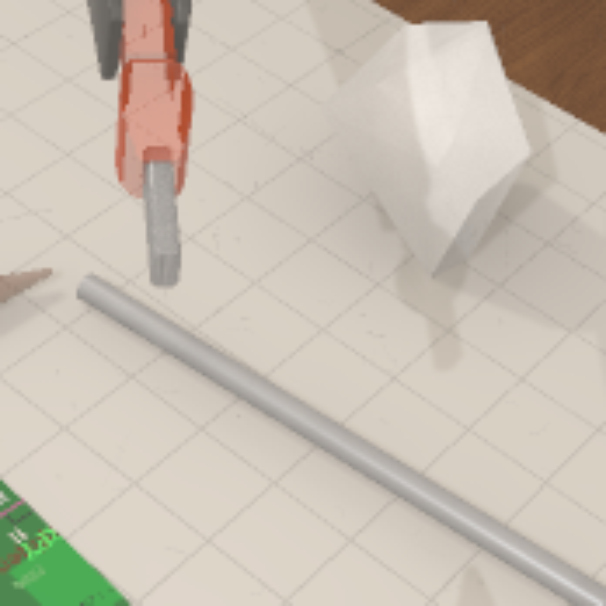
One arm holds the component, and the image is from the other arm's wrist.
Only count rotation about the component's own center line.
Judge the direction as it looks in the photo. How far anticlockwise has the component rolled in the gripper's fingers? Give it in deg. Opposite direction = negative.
+2
